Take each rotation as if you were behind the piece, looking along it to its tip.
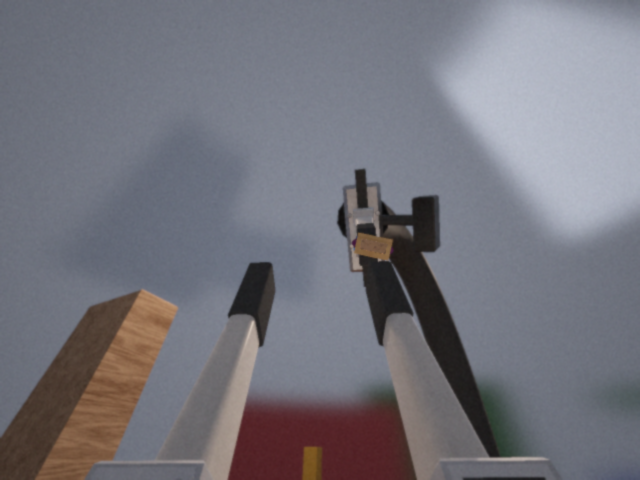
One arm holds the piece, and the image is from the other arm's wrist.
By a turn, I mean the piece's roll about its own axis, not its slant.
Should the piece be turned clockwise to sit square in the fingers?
Yes
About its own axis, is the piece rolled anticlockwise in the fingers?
Yes
